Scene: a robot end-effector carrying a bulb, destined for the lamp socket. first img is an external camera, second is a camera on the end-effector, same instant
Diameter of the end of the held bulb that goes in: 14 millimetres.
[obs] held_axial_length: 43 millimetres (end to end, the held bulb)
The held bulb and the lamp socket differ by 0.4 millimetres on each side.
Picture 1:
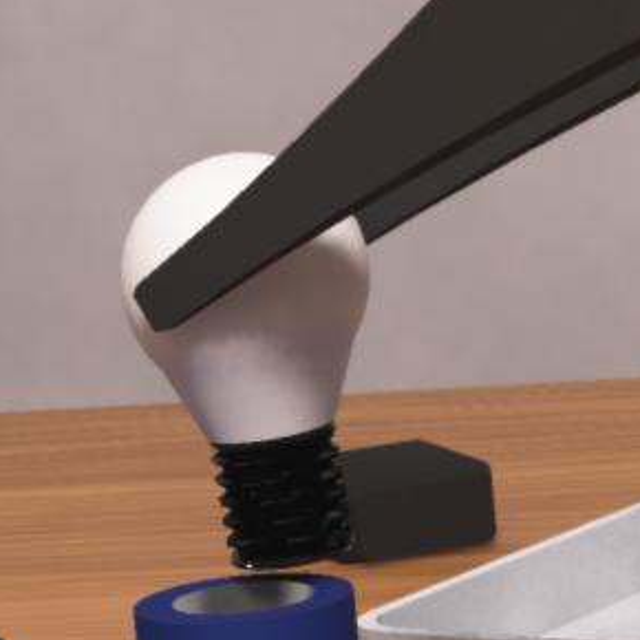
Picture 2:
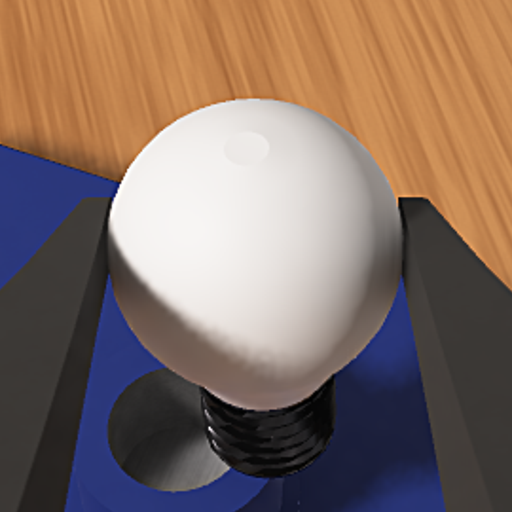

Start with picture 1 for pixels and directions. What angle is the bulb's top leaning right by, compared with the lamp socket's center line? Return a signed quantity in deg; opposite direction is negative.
-4.2
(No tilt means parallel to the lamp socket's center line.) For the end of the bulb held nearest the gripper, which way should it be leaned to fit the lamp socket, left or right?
right
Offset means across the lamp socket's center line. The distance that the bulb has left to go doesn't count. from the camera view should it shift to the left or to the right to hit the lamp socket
to the left
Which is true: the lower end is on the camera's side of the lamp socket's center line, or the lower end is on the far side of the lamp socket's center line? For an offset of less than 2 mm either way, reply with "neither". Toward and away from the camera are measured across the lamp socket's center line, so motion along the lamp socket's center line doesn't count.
far side
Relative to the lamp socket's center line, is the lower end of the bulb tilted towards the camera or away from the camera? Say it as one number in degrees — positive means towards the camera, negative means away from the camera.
-1.2
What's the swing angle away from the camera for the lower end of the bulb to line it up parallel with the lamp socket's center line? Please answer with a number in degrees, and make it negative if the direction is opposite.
-1.2
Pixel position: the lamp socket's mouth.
x=243, y=597
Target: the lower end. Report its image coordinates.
x=292, y=554
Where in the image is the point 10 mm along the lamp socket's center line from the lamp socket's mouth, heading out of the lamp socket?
x=234, y=503
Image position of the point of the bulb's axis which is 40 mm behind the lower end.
x=229, y=186
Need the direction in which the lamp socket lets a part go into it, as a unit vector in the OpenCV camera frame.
[0.09, 0.99, 0.11]
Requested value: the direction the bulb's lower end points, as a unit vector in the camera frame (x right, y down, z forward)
[0.16, 0.98, 0.13]
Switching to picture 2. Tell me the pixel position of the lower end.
x=270, y=423
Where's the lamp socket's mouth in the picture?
x=176, y=427
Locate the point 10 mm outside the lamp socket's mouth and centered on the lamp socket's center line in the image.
x=172, y=380
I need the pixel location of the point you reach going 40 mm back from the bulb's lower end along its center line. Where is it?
x=248, y=173
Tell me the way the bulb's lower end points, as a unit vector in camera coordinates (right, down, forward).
[0.05, 0.65, 0.76]
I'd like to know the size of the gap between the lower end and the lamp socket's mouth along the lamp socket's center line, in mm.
2.3 mm
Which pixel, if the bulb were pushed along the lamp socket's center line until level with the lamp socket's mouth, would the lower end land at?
x=270, y=433
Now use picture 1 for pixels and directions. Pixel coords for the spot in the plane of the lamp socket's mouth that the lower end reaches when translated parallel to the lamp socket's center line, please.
x=294, y=575
